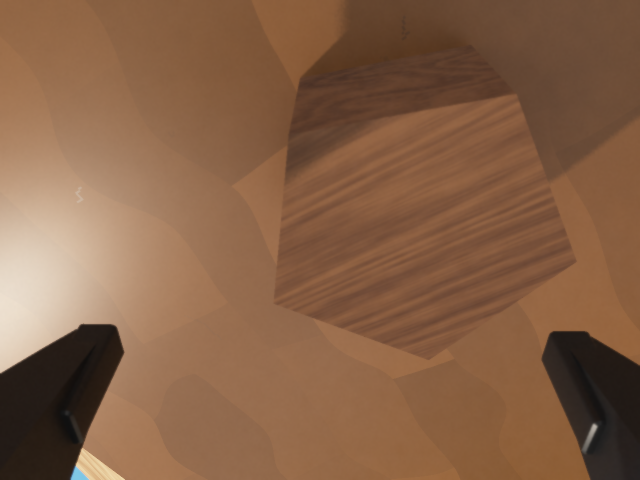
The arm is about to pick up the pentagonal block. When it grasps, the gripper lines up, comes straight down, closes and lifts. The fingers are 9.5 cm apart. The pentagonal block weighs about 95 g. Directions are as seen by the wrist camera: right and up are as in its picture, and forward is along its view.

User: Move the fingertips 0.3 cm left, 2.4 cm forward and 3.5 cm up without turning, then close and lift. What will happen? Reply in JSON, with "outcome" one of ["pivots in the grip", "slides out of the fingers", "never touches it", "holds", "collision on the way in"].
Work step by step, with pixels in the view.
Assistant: Open fingertips: (145, 194) and (496, 197)
Their height above the table: 2.2 cm
Way in: a finger hits the pentagonal block at (518, 253).
Answer: {"outcome": "collision on the way in"}
